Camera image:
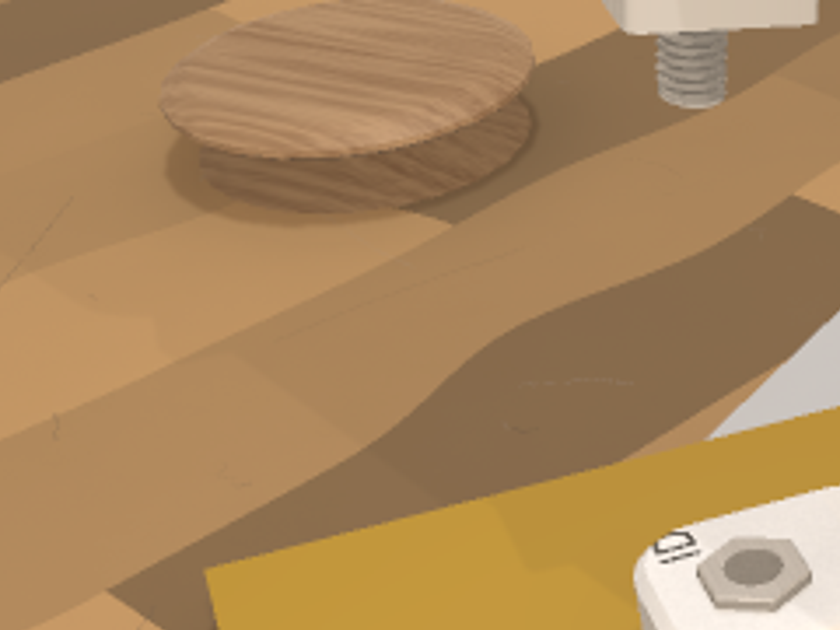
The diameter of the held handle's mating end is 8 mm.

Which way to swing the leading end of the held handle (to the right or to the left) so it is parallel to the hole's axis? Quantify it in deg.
7.5 deg right
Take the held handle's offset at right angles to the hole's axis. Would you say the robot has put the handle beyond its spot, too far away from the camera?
Yes
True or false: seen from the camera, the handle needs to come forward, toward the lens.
True
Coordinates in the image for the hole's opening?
(753, 567)
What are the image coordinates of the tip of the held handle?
(691, 94)
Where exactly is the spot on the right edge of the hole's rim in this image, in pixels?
(783, 563)
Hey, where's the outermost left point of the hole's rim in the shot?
(723, 570)
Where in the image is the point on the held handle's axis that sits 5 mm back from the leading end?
(692, 49)
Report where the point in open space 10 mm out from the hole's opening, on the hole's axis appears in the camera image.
(746, 507)
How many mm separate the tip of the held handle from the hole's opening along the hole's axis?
64.6 mm
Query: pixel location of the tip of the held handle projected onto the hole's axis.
(699, 106)
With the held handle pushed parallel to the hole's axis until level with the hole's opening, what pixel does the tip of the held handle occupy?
(746, 553)
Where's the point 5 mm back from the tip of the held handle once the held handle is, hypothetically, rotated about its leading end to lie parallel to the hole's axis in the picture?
(686, 49)
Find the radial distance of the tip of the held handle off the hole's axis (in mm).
3.5
